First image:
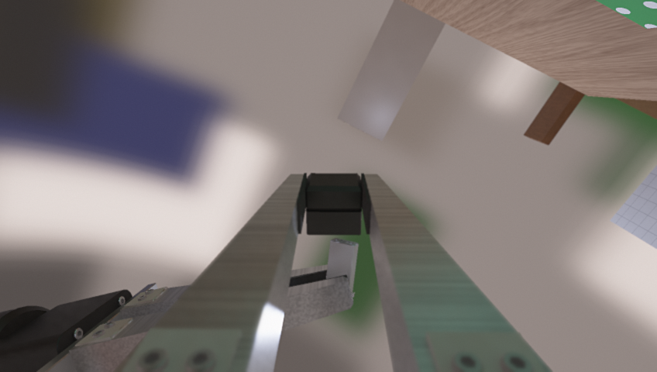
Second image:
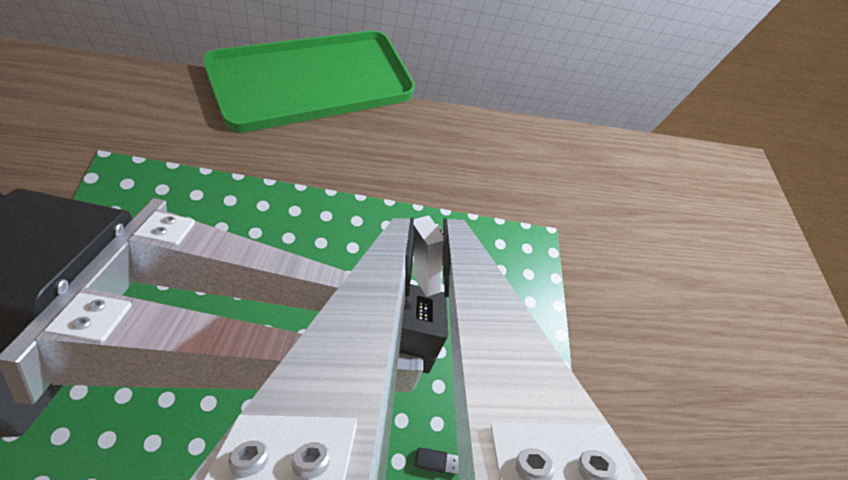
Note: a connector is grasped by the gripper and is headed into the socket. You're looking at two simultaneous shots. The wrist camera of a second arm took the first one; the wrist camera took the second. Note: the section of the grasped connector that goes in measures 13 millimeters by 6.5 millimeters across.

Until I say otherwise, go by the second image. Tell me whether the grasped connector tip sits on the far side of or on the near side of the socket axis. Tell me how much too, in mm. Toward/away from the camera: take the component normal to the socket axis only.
far side, 4.7 mm
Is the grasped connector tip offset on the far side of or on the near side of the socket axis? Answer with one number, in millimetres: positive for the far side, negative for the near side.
4.7
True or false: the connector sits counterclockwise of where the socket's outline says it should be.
True.
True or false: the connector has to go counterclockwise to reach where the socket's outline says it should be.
False.
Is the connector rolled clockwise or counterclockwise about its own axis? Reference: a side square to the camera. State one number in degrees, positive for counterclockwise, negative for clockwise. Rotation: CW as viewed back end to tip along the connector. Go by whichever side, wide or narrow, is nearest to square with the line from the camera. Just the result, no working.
25
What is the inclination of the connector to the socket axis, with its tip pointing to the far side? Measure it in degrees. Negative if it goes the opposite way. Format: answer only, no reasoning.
11
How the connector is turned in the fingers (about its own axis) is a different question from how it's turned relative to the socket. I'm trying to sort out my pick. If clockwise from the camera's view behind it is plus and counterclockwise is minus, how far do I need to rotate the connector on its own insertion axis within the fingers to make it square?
25°
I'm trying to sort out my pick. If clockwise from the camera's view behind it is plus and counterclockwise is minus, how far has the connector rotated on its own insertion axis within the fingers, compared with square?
-25°
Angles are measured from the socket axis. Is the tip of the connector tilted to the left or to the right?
The tip is tilted to the right.
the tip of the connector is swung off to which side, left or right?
right
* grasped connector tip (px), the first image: (344, 241)
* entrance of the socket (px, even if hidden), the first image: (333, 224)
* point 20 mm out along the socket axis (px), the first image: (333, 258)
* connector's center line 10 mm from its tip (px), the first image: (342, 260)
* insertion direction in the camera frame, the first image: [0.00, -0.91, -0.40]
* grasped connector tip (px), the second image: (427, 283)
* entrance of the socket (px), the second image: (424, 308)
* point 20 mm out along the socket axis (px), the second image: (440, 271)
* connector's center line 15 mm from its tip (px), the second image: (427, 256)
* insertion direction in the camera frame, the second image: [-0.30, 0.77, 0.56]
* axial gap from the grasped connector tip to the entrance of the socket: 8.5 mm
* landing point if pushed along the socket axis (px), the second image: (420, 298)
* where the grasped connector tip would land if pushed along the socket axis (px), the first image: (344, 226)
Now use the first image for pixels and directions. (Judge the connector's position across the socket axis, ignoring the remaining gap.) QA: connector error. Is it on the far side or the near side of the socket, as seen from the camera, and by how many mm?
Near side, 1.6 mm
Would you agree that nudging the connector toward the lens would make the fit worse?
Yes
